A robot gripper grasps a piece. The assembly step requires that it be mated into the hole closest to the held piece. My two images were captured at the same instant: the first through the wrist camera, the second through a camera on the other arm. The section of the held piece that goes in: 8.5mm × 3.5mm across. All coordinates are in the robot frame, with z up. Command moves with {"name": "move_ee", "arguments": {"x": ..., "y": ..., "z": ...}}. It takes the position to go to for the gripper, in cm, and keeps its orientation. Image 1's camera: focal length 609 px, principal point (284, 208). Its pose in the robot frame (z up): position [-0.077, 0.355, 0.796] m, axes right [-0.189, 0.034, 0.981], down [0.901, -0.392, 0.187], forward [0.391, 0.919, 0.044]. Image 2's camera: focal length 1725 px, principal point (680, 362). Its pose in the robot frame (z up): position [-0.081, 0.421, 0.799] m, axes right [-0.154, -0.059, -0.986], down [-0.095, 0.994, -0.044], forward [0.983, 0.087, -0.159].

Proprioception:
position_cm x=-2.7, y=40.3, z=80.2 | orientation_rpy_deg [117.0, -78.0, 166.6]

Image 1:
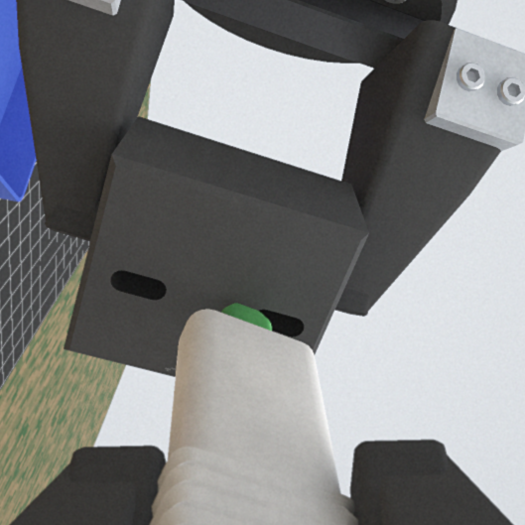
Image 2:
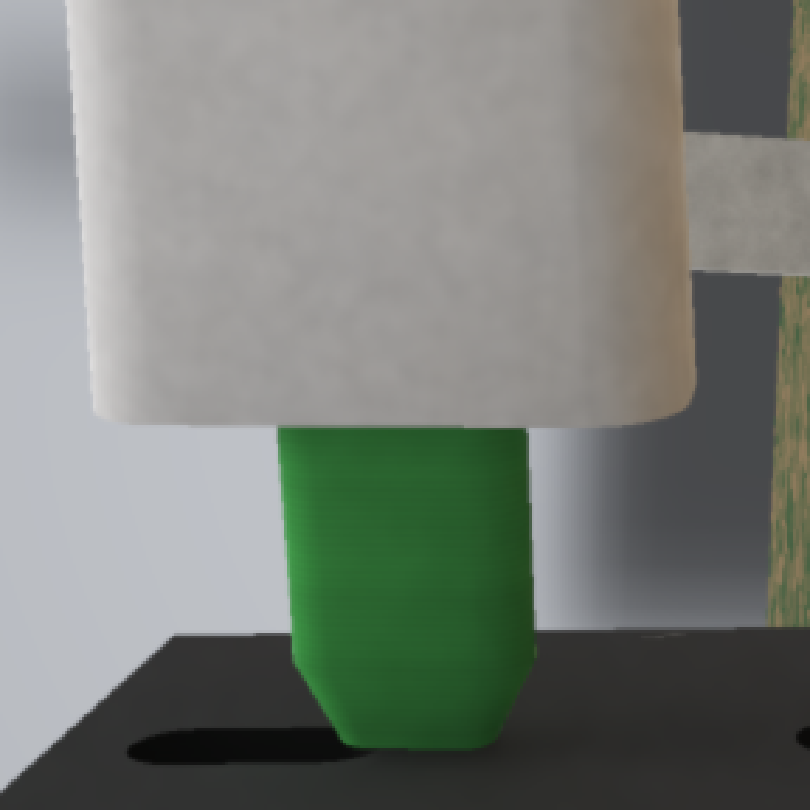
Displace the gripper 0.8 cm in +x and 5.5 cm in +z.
{"name": "move_ee", "arguments": {"x": -1.9, "y": 40.3, "z": 85.7}}
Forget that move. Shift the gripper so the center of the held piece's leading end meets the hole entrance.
{"name": "move_ee", "arguments": {"x": -2.5, "y": 40.4, "z": 80.8}}
